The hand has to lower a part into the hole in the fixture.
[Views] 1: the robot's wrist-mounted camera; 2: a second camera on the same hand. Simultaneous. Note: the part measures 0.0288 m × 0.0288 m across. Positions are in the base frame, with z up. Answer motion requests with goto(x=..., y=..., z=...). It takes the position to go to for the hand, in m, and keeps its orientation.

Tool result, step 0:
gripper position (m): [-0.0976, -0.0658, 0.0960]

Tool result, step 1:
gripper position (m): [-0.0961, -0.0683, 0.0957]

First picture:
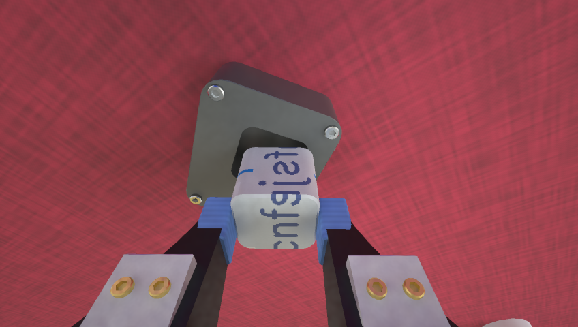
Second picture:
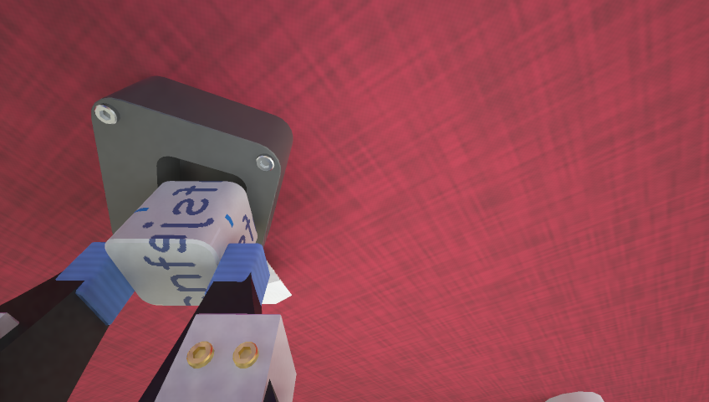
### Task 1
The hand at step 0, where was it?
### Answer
[-0.0976, -0.0658, 0.0960]
